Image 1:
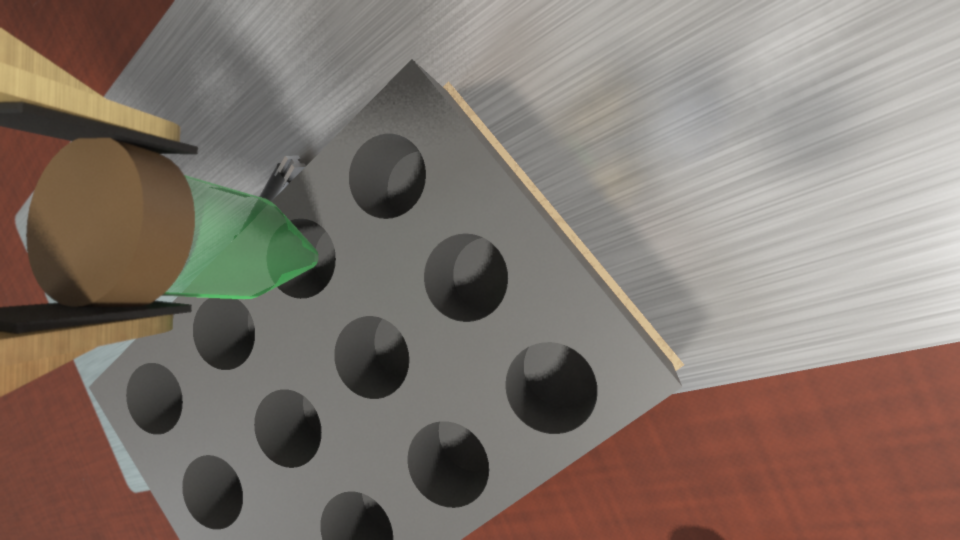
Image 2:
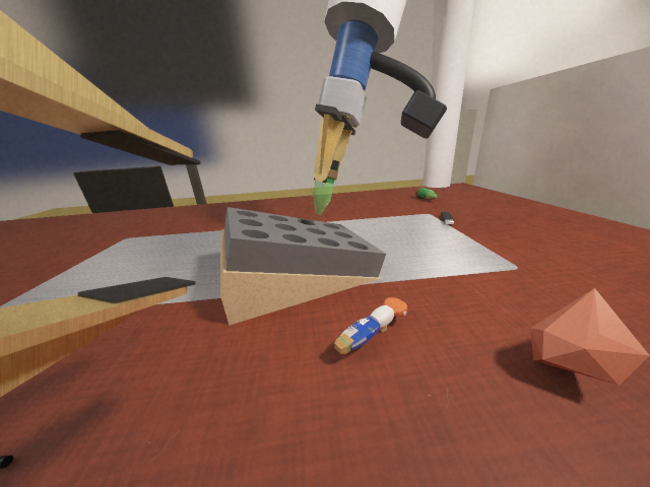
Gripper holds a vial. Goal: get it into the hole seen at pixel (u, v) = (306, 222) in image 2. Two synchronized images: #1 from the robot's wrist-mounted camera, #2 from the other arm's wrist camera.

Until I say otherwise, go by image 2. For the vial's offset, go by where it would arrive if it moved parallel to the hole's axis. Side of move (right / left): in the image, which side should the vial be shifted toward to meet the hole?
Left

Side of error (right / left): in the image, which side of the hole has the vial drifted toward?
Right

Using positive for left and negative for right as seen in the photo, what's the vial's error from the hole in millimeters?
-12.0 mm

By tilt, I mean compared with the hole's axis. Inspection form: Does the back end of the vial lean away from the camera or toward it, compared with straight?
The back end leans 7° away from the camera.

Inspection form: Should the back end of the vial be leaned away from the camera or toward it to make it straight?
The back end should be leaned 7° toward the camera.

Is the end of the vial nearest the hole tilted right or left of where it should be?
right

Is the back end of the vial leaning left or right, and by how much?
Left, 2°

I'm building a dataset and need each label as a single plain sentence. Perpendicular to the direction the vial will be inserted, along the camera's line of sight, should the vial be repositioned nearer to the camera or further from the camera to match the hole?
It should be repositioned further from the camera.

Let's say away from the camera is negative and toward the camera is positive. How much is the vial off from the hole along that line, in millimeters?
+3.3 mm
